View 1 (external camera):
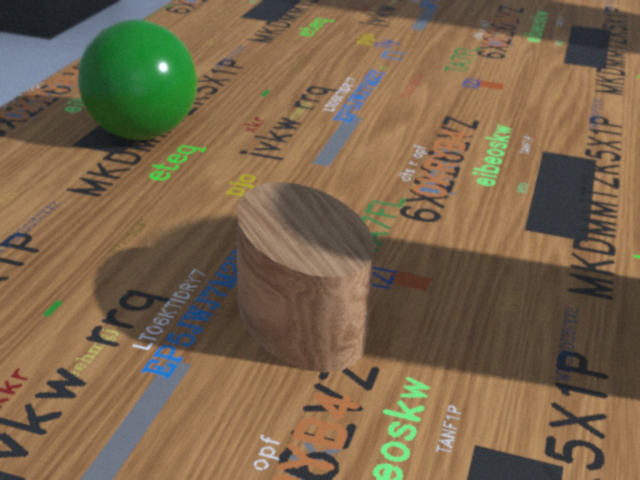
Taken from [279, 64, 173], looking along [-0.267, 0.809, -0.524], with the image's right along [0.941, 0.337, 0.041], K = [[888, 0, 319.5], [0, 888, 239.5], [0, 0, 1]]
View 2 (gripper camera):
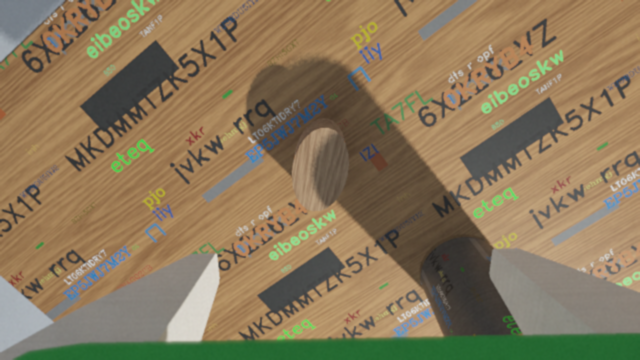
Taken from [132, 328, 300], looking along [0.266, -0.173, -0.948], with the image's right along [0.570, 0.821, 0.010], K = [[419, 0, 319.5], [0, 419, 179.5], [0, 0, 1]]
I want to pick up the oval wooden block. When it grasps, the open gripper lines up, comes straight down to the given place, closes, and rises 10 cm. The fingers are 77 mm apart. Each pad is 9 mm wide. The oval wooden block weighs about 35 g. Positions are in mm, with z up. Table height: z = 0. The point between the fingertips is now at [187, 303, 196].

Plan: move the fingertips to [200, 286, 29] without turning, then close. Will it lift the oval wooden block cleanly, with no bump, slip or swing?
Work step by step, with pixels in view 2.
Open fingertips: [266, 166] and [380, 164]
Their height above the table: 29 mm
Way in: clear.
The fingers overlap it by 5 mm from their tips.
Width at the pads: 37 mm
Once gripped, the pads press on it head-on.
Weight: about 35 g
Center of mass: [319, 163], 3 mm horizontally from the middle of where it's gripped
The pads can hold that.
Answer: Yes.

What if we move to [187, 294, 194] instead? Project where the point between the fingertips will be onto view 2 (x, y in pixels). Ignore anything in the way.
[329, 275]

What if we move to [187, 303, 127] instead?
[340, 184]
